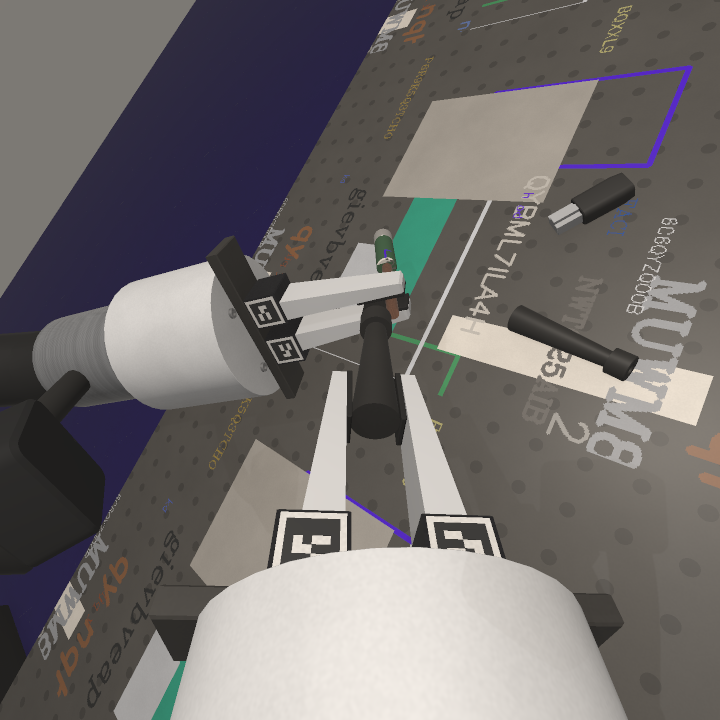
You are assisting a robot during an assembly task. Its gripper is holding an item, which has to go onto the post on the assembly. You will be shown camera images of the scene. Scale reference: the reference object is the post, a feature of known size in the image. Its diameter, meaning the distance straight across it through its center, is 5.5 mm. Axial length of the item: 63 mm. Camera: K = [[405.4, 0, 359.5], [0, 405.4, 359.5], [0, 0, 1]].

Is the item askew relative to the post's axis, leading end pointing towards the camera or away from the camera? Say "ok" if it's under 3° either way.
ok
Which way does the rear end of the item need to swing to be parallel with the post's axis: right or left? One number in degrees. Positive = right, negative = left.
2
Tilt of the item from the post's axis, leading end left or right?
Right
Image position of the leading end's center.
[376, 318]
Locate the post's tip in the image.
[393, 314]
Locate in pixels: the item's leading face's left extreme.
[360, 320]
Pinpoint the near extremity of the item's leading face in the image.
[374, 305]
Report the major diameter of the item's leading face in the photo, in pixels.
31 px
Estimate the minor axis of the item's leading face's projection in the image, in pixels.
27 px
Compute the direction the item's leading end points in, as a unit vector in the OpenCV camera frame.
[0.04, -0.59, 0.80]
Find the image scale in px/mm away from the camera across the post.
1.9
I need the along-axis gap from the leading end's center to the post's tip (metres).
0.0031 m
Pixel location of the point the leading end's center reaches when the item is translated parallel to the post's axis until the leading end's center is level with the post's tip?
[375, 315]
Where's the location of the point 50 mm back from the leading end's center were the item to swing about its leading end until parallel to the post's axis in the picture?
[381, 394]
